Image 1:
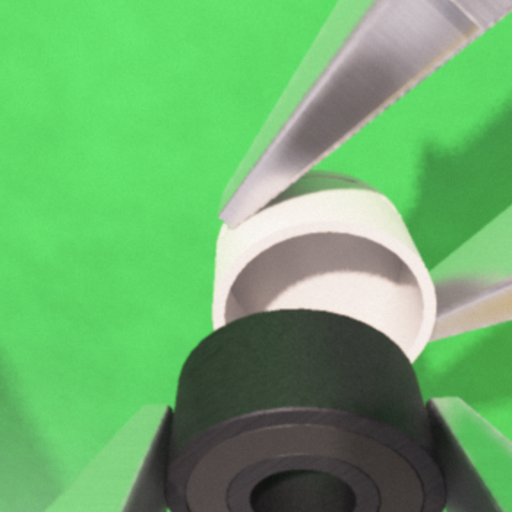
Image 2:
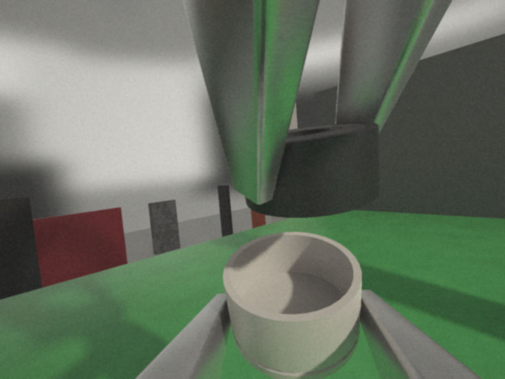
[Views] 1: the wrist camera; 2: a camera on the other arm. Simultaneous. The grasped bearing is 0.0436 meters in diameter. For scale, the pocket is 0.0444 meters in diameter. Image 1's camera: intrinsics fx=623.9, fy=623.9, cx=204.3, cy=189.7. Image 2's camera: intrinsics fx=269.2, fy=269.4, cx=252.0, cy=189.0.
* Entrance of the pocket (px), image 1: (322, 317)
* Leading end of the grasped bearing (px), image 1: (295, 397)
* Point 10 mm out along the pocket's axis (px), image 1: (328, 346)
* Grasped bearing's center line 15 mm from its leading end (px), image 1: (300, 471)
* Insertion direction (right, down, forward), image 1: [0.05, -0.44, 0.90]
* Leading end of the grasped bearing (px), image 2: (309, 192)
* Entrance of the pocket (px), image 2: (289, 266)
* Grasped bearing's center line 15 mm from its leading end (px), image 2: (305, 148)
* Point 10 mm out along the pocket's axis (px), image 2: (288, 243)
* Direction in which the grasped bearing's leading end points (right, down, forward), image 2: [0.15, 0.95, 0.27]
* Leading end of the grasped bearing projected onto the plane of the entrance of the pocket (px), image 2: (311, 260)
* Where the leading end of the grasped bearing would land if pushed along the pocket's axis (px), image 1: (285, 305)
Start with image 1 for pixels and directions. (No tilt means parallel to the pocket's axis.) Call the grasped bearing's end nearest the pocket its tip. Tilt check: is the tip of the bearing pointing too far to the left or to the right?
right
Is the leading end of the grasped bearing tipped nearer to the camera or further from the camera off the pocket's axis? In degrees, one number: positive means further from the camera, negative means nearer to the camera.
-5
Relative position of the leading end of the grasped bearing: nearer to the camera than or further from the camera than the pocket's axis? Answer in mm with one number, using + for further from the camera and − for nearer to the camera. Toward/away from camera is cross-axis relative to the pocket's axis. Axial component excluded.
-4.4
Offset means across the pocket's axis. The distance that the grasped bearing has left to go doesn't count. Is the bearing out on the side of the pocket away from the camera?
No
